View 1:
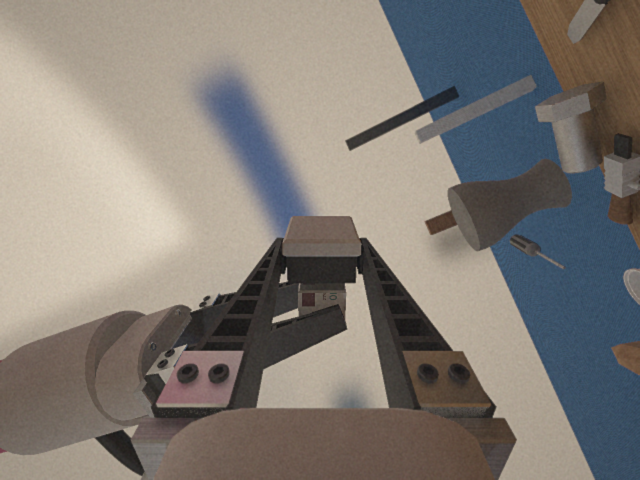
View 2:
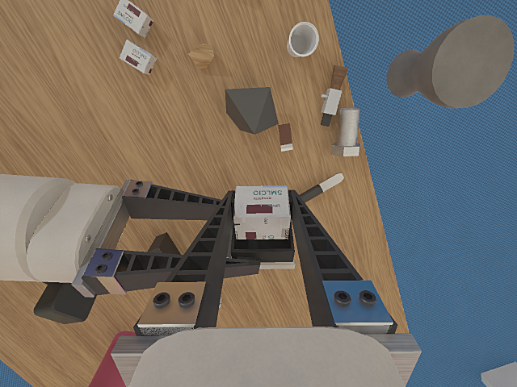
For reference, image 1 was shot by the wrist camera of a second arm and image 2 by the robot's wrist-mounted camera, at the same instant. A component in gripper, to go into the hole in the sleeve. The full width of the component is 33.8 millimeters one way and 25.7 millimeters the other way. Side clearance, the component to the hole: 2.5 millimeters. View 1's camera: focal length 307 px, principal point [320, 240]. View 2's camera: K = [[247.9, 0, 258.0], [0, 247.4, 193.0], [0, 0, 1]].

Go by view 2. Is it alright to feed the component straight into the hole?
Yes. It's lined up and straight, so slide it straight in.
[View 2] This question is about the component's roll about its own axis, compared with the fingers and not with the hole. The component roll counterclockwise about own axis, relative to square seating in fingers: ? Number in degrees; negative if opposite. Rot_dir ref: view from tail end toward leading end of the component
0
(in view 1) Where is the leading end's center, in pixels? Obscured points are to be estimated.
[321, 276]
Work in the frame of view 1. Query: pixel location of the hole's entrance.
[321, 266]
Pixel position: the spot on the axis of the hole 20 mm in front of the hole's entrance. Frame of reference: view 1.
[321, 296]
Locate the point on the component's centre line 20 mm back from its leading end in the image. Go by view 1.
[321, 306]
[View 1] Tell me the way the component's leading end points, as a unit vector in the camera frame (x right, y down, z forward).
[0.00, -0.94, -0.34]
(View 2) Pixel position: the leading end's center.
[261, 224]
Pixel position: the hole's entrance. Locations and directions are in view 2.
[262, 230]
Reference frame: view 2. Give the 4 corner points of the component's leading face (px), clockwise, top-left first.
[239, 210], [283, 210], [286, 238], [238, 239]
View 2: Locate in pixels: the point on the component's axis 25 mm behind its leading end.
[261, 200]
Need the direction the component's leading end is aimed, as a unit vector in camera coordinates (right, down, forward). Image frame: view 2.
[0.01, 0.68, 0.73]
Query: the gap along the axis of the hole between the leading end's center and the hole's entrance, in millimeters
7 mm
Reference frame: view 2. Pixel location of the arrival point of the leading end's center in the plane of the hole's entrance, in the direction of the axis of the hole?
[261, 229]
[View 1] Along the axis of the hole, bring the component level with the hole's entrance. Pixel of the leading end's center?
[321, 266]
